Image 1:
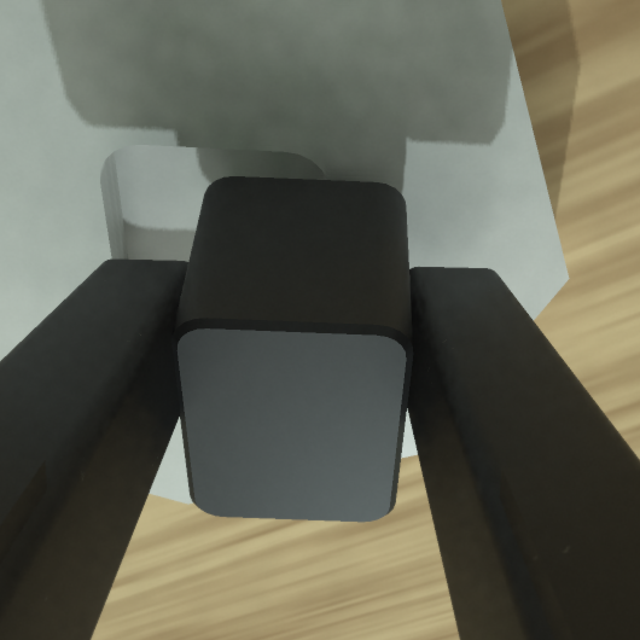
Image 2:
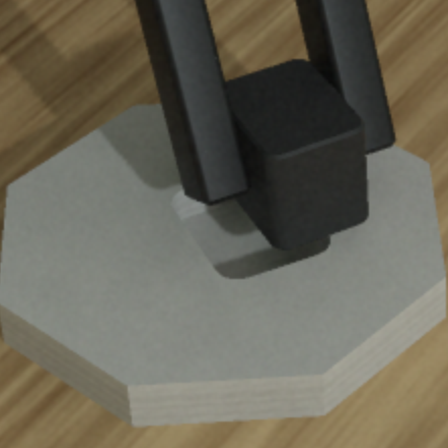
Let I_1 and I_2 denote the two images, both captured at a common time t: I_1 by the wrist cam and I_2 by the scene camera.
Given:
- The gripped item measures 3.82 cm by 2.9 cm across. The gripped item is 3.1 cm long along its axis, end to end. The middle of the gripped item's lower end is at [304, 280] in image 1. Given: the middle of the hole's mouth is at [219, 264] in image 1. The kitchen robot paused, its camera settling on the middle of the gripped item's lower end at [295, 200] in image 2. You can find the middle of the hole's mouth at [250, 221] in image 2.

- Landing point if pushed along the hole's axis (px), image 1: [305, 270]
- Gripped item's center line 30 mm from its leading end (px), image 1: [292, 428]
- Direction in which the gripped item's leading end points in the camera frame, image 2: [0.04, 0.73, 0.69]
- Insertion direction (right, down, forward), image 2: [0.01, 0.72, 0.69]
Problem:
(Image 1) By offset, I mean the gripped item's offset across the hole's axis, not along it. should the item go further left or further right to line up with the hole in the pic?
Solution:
further left
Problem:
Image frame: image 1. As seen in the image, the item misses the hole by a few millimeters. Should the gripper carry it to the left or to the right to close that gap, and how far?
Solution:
To the left, 13 mm
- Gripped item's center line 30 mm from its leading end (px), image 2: [288, 109]
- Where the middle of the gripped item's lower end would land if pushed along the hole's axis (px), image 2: [295, 207]
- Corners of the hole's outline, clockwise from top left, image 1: [94, 142], [331, 154], [320, 363], [126, 355]
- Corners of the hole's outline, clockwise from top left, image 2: [164, 195], [273, 161], [339, 247], [225, 285]
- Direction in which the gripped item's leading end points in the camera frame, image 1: [0.02, -0.68, 0.74]
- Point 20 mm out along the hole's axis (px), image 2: [246, 161]
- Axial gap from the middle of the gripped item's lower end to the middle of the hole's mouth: 3 mm
